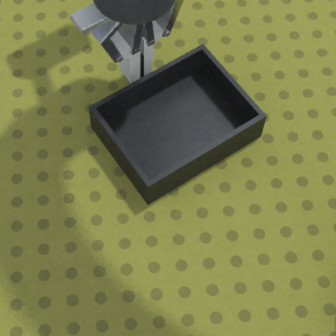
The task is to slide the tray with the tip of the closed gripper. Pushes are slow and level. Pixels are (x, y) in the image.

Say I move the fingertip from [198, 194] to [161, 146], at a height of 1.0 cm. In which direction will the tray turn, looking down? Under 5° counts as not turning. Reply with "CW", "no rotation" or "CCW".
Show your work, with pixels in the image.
In the image, it goes mostly up.
The center of mass is at [176, 124].
The push's line passes left of the center of mass.
Pushing up, left of the center of mass, turns it clockwise.
Answer: CW
